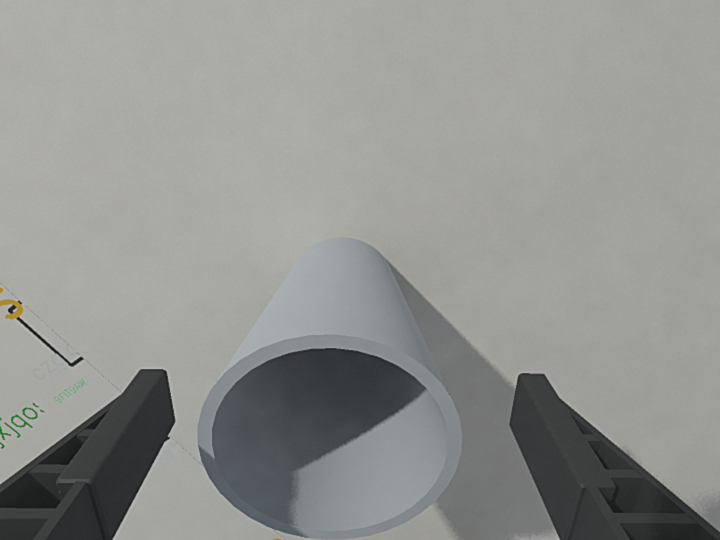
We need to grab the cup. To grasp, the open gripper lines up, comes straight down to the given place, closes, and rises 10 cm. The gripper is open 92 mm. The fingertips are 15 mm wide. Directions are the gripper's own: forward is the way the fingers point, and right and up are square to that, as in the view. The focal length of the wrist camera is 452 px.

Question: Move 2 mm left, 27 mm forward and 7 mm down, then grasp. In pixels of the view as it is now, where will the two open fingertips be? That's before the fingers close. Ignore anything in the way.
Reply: (198, 362) and (477, 365)

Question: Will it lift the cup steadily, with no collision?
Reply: Yes

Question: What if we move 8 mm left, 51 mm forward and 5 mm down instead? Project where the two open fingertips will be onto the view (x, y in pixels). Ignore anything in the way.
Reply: (204, 318) and (447, 321)

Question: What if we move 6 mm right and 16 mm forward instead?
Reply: (211, 362) and (515, 365)

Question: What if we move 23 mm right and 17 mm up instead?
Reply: (254, 343) and (612, 347)

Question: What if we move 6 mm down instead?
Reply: (174, 416) and (510, 419)

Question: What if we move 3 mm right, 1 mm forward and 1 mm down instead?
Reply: (185, 397) and (523, 401)

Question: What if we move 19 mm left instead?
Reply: (99, 395) and (441, 399)

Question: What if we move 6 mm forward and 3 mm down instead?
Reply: (181, 393) and (505, 396)
